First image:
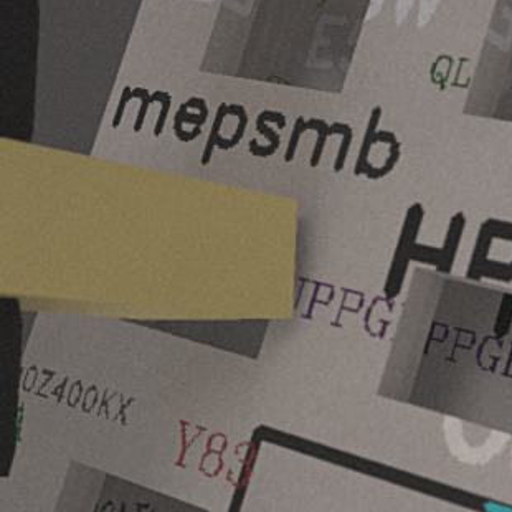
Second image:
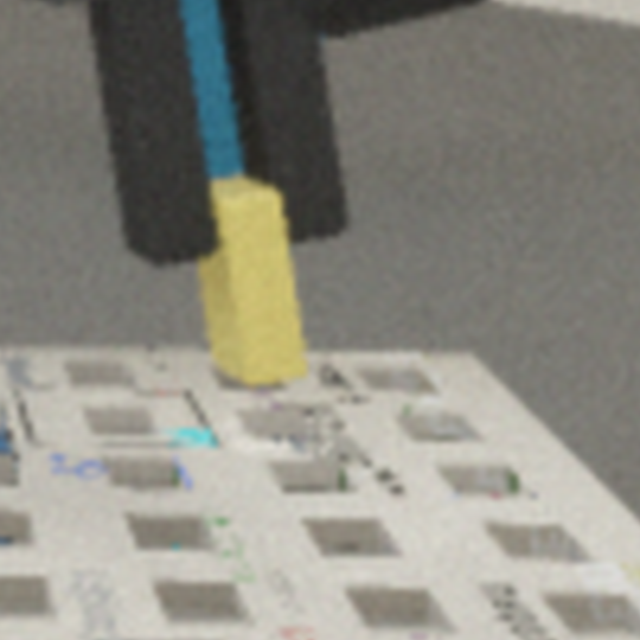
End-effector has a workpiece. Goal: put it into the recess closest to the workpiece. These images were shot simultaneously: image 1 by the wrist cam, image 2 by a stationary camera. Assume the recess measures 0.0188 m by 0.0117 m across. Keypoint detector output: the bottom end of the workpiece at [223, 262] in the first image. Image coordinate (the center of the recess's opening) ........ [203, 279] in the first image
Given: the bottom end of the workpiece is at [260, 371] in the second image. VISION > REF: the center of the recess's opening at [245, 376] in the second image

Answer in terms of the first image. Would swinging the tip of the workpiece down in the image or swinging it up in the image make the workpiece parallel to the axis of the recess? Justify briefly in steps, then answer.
Tip at [223, 262]
20 mm back along its center line: [29, 235]
If it were straight, that would be at [37, 199]
The difference has a component of 36.2 px down in the image
At about 12.83 px/mm, that's 36.2 / 12.83 = 2.8 mm
Its tail end leans asin(2.8 / 20) = 8° that way, so its tip points up in the image
Final answer: Down
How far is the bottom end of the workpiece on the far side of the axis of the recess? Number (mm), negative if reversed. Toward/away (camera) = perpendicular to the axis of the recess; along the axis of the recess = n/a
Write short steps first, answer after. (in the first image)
The first image: tip at [223, 262], recess at [203, 279]
The second image: tip at [260, 371], recess at [245, 376]
Let g be the gap along the axis, d the offset away from the first image's camera, and s the offset downward in the first image
s ≈ -2.1 mm
In the first image it looks -1.1 mm out along the axis: 0.73 g + 0.68 d + 0.01 s = -1.1
In the second image it looks 1.1 mm out along the axis: 0.97 g + 0.23 d - 0.02 s = 1.1
Solving: g = 2.0 mm, d = -3.7 mm
Final answer: -3.7
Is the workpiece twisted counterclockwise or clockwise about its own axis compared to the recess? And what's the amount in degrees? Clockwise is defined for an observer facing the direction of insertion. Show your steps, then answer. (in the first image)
Across its tip, its midline runs from [221, 315] to [226, 209]
Matched to the recess, that would run from [213, 314] to [234, 209]
So it's rolled about 12° counterclockwise
Final answer: 12° counterclockwise
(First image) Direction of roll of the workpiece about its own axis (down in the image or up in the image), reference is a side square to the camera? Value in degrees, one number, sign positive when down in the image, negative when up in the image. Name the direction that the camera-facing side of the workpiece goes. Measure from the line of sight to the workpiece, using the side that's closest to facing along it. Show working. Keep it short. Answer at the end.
Across its tip, its midline runs from [221, 315] to [226, 209]
Square to the camera, that would run from [216, 314] to [231, 209]
So it's rolled about 7° up in the image
Final answer: -7
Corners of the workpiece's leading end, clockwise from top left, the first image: [159, 212], [296, 205], [292, 314], [154, 315]
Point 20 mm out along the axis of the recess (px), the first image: [19, 222]
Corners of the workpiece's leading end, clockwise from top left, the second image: [216, 365], [269, 356], [305, 377], [251, 386]
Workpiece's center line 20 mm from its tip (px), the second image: [243, 264]
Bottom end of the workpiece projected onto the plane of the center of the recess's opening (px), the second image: [260, 382]
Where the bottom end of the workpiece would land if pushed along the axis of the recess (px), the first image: [238, 267]
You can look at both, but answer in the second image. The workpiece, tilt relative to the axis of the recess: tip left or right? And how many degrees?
8° right
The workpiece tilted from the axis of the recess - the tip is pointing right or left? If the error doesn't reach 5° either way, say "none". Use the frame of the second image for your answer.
Right
